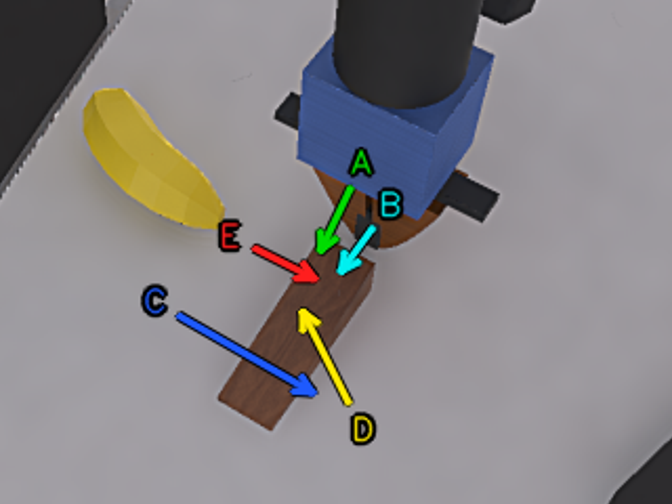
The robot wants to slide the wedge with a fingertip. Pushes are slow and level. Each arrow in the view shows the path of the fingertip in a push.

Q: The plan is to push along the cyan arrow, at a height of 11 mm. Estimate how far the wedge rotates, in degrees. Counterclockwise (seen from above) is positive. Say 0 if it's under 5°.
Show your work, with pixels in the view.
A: The push goes from (372, 228) to (341, 271).
In the view, it goes mostly down.
The center of mass is at (309, 317). Projected to the push's height, it's at (310, 313).
The push's line passes through the center of mass.
Pushing down, through the center of mass, slides it with almost no turn.
Answer: 0
